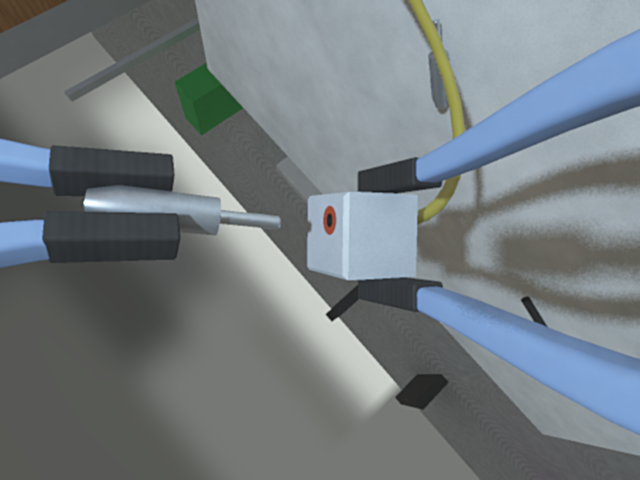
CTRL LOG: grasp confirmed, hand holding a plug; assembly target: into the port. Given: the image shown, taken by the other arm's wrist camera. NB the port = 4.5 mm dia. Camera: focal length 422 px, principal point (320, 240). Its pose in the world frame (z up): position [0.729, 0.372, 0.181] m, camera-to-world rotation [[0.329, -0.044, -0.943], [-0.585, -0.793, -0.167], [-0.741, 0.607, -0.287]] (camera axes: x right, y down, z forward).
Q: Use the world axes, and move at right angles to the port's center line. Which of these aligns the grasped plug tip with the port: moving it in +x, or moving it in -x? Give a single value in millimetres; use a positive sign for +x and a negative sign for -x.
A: -2
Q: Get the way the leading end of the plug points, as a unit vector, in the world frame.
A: [-0.06, -0.67, -0.74]
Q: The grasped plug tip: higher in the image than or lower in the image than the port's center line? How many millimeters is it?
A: 1 mm lower
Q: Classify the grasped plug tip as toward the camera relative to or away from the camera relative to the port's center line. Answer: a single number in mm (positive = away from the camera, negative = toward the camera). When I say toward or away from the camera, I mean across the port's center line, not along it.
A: -2
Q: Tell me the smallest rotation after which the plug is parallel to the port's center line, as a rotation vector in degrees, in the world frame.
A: [6, 2, -2]
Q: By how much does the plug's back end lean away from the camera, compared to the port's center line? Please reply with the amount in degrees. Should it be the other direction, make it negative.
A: 3
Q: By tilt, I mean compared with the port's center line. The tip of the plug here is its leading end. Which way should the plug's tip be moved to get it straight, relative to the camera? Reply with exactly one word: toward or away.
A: away
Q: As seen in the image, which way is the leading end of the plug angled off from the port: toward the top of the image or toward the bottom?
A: bottom
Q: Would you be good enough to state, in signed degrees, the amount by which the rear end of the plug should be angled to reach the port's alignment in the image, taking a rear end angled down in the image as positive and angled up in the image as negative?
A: +5°
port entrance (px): (329, 220)
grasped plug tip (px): (279, 223)
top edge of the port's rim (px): (329, 213)
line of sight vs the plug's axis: 73 degrees
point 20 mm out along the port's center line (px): (269, 219)
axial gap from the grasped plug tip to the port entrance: 17 mm
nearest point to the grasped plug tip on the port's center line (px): (277, 219)
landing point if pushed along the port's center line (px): (332, 223)
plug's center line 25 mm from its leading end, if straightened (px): (191, 222)
